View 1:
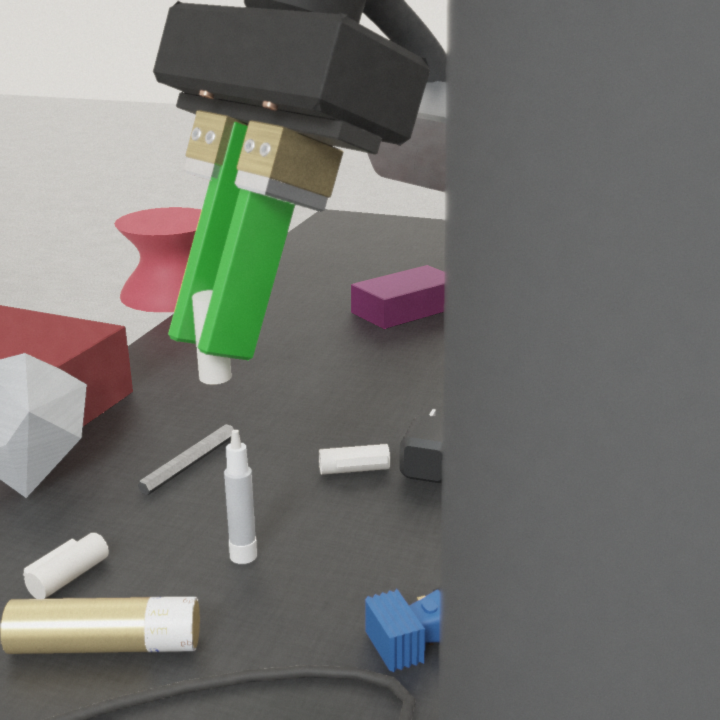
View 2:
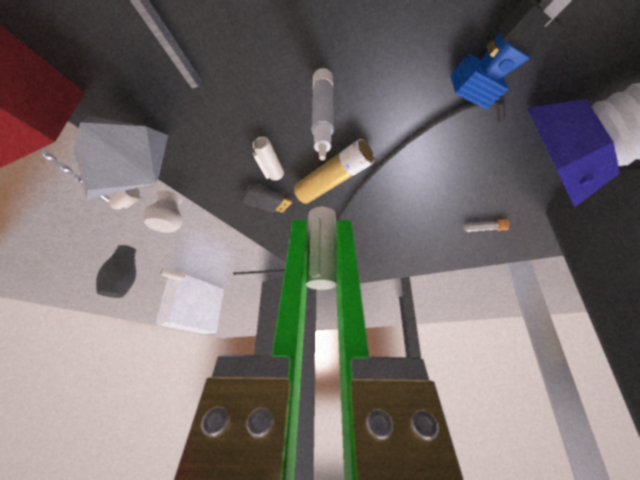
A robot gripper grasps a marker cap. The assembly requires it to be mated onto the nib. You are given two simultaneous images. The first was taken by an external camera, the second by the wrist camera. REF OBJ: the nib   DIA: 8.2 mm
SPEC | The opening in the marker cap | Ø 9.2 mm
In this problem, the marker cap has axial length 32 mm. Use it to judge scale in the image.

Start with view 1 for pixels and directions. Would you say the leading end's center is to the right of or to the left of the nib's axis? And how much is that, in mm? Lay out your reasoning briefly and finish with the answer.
Leading end at (215, 377), nib at (235, 431)
Gap along the axis ≈ 24.8 mm
Pushed straight on, it lands at (220, 438)
Its miss has a component of 15.6 px left
Scale that way ≈ 2.69 px/mm
Offset = 15.6 / 2.69 = 5.8 mm
=> Left, 5.8 mm

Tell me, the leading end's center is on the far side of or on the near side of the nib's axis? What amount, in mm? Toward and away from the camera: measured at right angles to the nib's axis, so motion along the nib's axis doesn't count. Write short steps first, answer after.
View 1: leading end at (215, 377), nib at (235, 431)
View 2: leading end at (322, 213), nib at (322, 157)
Let g be the gap along the axis, d the offset away from view 1's camera, and s the offset to the right in view 1
s ≈ -5.8 mm
In view 1 it looks 19.8 mm out along the axis: 0.88 g + 0.47 d = 19.8
In view 2 it looks 0.1 mm across the axis (right is positive): -0.81 d + 0.59 s = 0.1
Solving: g = 24.8 mm, d = -4.3 mm
=> Near side, 4.3 mm

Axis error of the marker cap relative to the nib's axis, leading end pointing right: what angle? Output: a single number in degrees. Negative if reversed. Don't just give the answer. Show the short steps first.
Leading end at (215, 377)
30 mm back along its center line: (209, 300)
If it were straight, that would be at (209, 300)
The difference has a component of 0.2 px left
At about 2.89 px/mm, that's 0.2 / 2.89 = 0.1 mm
Its rear end leans asin(0.1 / 30) = 0° that way
=> 0
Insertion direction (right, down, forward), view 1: [0.01, 0.91, 0.41]
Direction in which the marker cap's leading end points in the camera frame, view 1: [0.01, 0.91, 0.40]
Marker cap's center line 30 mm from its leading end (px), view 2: (321, 280)
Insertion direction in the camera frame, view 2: [0.01, -0.89, 0.46]
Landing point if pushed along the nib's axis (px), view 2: (322, 169)
